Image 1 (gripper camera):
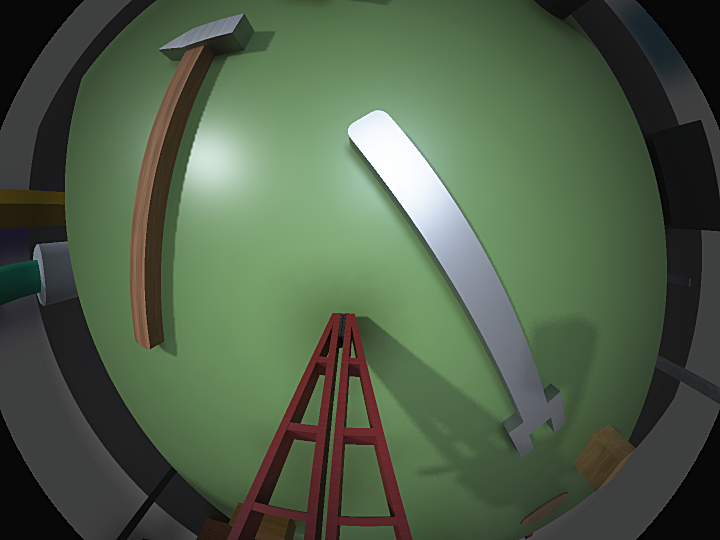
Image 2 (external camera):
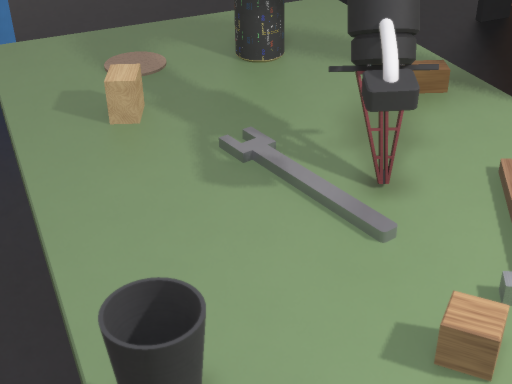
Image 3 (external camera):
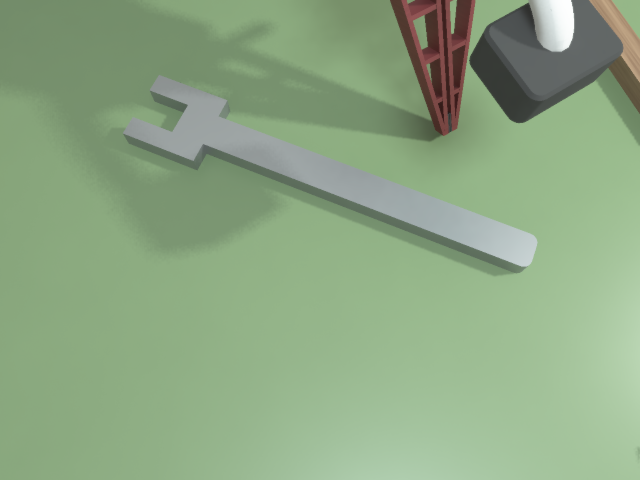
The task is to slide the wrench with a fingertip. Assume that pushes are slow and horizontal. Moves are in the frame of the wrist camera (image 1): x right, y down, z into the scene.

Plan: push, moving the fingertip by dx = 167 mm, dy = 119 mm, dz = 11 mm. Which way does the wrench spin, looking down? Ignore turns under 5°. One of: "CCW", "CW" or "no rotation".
CCW
